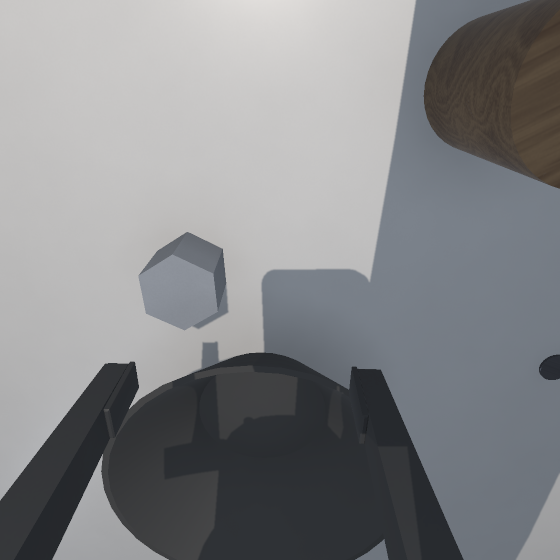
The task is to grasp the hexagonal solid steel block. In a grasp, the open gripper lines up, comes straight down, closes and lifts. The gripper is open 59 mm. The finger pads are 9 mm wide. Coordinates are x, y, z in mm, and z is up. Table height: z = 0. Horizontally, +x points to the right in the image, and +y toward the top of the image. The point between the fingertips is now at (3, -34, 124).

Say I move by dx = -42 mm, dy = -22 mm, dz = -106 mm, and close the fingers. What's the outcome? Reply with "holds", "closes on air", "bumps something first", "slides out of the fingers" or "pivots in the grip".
holds

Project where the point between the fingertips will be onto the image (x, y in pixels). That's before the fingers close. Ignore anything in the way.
(185, 280)

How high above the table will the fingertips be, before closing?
17 mm
